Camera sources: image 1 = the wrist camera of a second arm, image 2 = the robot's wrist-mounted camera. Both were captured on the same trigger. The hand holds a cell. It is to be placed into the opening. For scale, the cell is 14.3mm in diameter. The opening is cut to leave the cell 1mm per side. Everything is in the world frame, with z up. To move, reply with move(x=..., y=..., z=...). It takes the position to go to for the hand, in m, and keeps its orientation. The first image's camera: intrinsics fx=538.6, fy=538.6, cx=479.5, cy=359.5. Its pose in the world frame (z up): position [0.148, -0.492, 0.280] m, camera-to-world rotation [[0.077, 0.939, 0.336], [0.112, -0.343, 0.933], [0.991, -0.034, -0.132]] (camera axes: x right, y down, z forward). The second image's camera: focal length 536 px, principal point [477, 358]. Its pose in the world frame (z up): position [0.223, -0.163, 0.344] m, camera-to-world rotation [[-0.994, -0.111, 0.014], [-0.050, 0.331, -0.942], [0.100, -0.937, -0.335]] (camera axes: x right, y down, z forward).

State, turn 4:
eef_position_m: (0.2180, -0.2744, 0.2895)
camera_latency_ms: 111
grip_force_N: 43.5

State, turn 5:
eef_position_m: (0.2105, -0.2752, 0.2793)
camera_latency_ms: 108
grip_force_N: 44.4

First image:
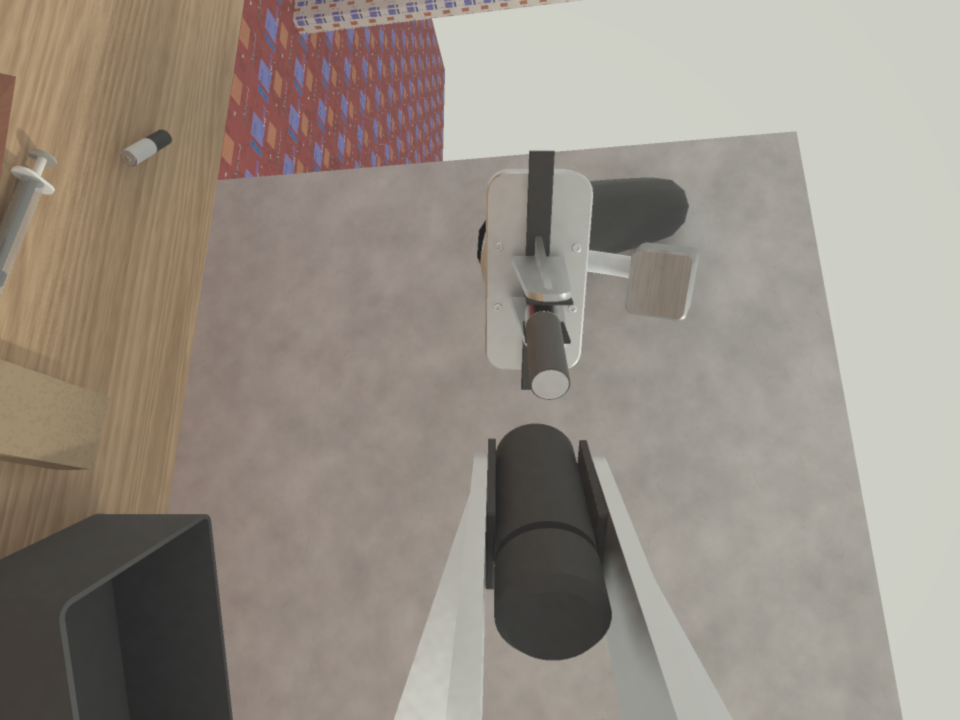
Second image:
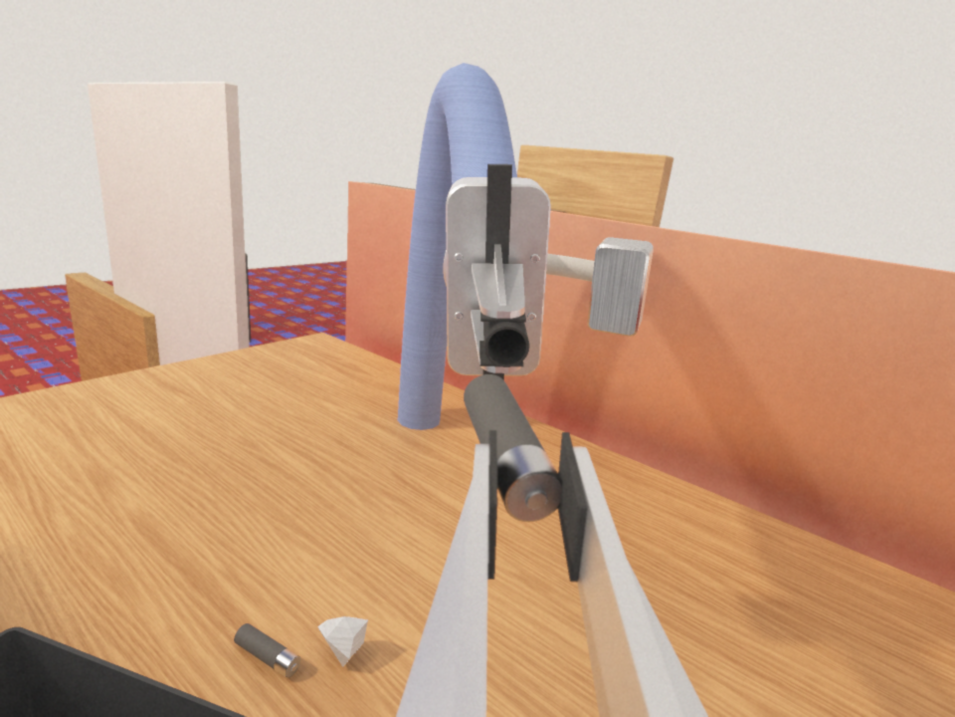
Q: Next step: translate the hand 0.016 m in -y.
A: move(x=0.2105, y=-0.2912, z=0.2793)
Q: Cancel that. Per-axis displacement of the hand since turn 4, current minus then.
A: (-0.0075, -0.0008, -0.0102)
